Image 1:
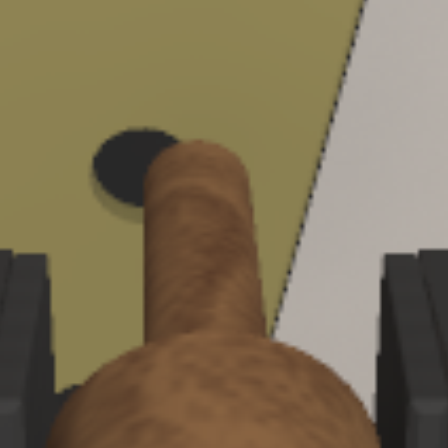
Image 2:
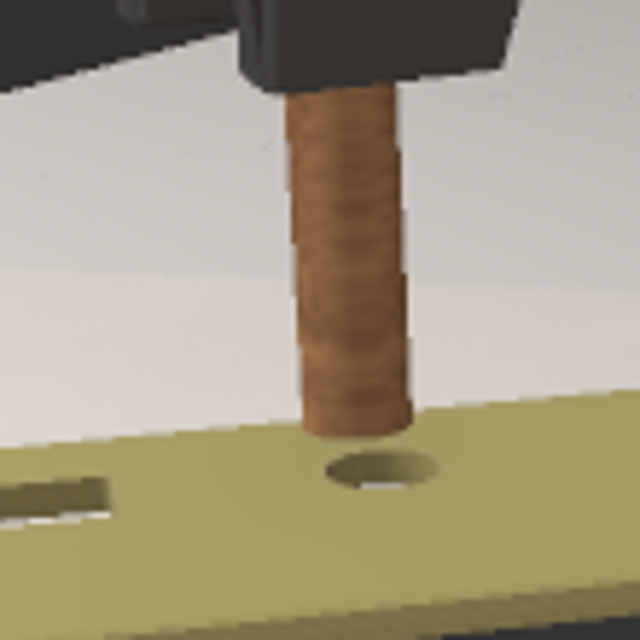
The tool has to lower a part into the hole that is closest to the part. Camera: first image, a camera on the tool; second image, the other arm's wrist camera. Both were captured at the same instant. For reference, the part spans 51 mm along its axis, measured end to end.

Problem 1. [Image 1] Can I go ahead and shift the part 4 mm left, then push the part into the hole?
Yes. It's already straight, so go ahead.
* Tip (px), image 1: (197, 187)
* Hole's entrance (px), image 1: (143, 176)
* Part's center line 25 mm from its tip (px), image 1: (207, 386)
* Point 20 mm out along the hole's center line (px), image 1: (131, 324)
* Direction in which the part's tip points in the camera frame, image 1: [-0.03, -0.47, 0.88]
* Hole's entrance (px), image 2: (383, 469)
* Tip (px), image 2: (357, 423)
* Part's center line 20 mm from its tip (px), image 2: (343, 139)
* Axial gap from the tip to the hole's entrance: 2 mm
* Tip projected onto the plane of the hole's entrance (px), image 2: (358, 452)
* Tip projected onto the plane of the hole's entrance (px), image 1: (197, 174)
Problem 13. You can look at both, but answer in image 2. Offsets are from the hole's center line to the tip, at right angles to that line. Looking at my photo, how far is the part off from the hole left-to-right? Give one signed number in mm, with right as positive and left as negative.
-2 mm
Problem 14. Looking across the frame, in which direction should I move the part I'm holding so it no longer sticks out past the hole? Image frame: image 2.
To the right.
